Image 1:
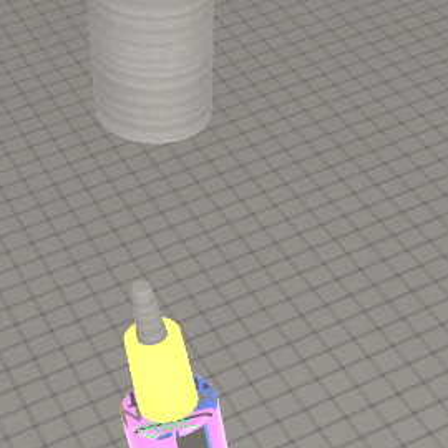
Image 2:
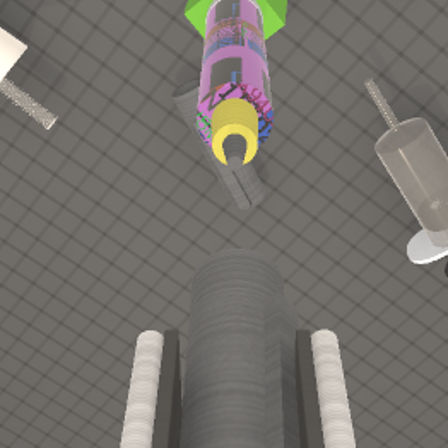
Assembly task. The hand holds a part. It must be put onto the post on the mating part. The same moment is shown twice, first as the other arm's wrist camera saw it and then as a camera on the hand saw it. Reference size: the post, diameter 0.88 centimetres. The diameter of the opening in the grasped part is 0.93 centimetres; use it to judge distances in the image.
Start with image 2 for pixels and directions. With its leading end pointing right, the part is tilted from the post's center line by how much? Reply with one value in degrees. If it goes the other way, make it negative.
1
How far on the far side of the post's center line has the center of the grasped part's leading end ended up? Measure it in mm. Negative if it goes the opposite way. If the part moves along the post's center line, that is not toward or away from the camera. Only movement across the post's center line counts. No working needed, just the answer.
8
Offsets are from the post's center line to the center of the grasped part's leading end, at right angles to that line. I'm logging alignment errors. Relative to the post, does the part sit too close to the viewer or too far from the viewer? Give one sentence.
It sits too far from the viewer.
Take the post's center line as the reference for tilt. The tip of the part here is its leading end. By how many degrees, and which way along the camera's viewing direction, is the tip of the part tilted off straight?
11° toward the camera
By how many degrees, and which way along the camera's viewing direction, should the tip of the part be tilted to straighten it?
11° away from the camera
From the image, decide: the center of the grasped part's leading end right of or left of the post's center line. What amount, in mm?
0 mm
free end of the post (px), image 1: (140, 286)
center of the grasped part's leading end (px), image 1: (153, 110)
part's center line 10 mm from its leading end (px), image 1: (151, 30)
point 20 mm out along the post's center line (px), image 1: (108, 153)
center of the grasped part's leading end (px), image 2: (237, 282)
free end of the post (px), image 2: (234, 163)
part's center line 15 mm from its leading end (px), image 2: (236, 356)
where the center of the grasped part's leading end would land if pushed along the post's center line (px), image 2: (237, 205)
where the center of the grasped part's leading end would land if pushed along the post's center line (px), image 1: (191, 295)
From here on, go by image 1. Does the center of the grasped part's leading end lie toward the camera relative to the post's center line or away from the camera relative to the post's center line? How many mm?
toward, 4 mm
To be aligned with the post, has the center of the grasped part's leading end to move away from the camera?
yes
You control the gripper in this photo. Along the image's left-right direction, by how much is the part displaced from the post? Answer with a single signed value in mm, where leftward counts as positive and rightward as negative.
-6 mm
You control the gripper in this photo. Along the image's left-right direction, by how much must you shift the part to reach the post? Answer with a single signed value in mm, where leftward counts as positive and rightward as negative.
+6 mm
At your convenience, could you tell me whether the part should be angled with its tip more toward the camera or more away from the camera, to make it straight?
Toward
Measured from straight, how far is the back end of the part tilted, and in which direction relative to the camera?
7°, toward the camera
